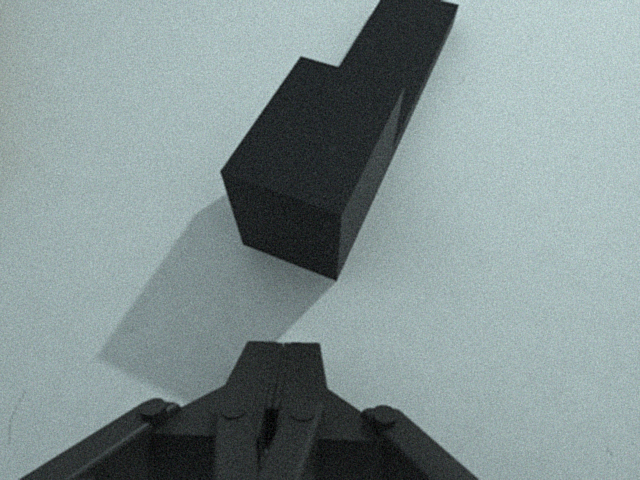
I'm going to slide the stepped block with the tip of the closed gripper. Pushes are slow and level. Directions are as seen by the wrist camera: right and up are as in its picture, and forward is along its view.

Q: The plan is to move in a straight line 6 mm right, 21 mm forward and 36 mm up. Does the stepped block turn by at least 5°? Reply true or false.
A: false

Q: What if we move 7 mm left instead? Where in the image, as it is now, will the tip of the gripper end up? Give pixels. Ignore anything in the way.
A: (257, 361)

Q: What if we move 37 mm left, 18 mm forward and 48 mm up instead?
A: (160, 180)
